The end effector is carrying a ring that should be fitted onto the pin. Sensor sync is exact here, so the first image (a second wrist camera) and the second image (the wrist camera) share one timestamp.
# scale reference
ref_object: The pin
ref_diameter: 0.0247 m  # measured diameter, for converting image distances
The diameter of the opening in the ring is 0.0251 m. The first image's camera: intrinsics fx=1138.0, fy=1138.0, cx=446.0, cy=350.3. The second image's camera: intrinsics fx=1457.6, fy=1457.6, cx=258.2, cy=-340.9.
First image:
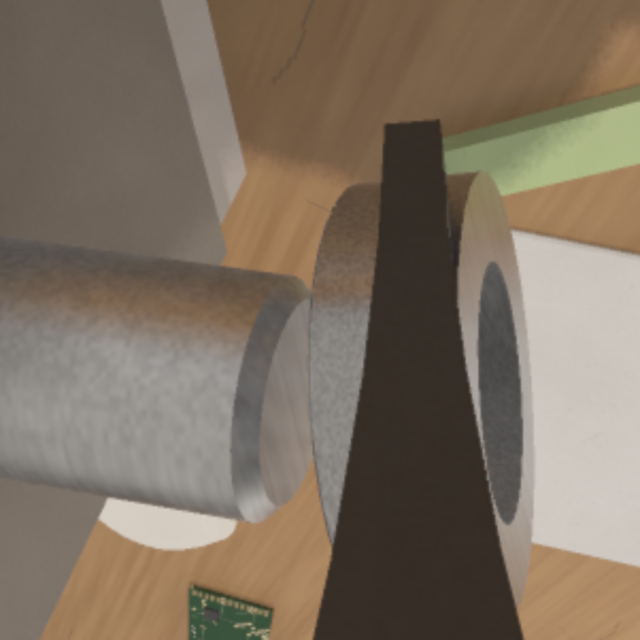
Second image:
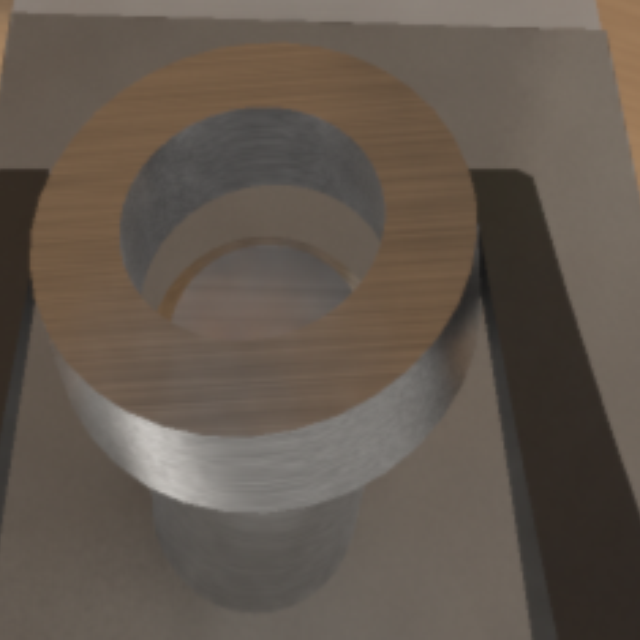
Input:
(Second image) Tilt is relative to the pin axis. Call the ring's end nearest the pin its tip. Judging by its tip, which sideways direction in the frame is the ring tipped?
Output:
Right
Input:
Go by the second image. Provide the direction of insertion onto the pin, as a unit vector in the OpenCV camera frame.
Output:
[-0.04, 0.75, 0.66]
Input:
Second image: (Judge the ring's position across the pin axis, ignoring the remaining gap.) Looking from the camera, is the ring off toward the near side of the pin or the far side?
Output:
Far side
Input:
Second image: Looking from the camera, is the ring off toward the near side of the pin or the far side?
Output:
Far side
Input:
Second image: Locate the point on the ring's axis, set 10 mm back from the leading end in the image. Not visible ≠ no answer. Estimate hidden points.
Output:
(254, 230)
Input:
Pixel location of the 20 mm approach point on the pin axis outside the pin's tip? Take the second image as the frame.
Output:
(279, 246)
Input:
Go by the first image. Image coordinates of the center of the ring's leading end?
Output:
(377, 399)
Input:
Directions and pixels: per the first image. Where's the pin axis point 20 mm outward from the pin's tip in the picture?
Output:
(496, 433)
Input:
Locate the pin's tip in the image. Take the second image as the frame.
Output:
(270, 342)
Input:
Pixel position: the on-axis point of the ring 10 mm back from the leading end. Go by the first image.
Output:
(478, 393)
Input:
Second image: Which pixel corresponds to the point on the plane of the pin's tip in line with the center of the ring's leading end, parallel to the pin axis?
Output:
(263, 329)
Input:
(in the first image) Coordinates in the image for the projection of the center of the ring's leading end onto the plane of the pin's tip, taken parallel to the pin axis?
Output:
(300, 387)
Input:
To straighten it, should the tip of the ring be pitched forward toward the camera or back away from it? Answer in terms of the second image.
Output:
The tip should be pitched back away from the camera.
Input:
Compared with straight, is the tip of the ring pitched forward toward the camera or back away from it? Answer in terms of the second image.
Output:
The tip is pitched forward toward the camera.
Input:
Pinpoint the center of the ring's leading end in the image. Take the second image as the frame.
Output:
(266, 293)
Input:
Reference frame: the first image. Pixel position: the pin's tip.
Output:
(297, 402)
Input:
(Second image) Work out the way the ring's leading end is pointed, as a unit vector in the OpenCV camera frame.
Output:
[0.12, 0.83, 0.54]
